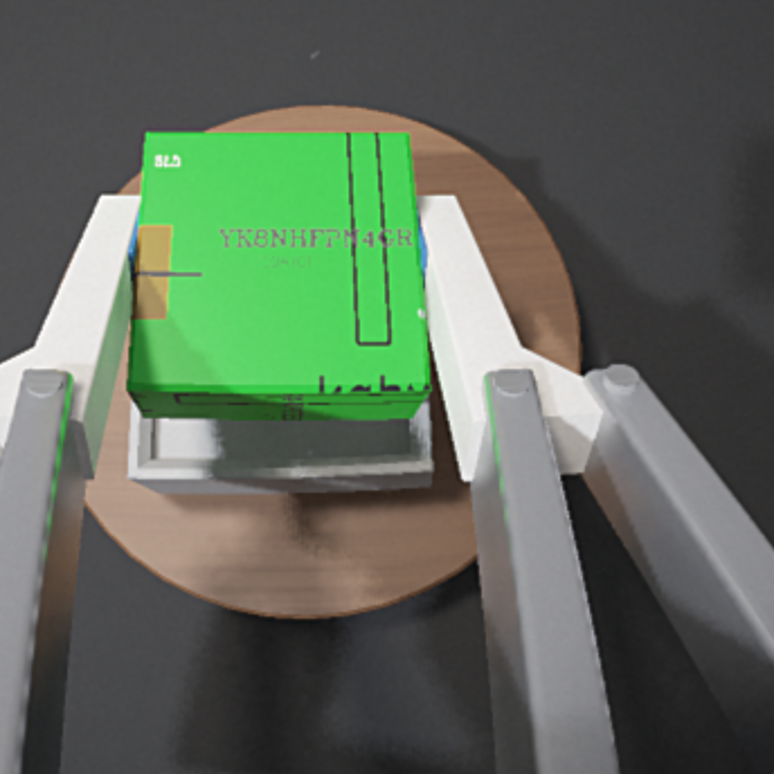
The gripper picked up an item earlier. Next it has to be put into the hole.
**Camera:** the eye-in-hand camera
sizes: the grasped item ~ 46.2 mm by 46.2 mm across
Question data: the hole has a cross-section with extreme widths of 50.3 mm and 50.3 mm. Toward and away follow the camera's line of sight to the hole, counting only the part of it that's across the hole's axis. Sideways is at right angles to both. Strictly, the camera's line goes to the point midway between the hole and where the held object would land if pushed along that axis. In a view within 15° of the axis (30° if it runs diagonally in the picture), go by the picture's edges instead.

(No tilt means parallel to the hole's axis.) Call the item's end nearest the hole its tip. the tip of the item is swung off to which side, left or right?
left
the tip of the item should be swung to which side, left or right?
right
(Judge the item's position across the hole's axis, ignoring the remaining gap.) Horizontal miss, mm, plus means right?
3.1 mm
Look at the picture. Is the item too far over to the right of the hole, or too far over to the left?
right
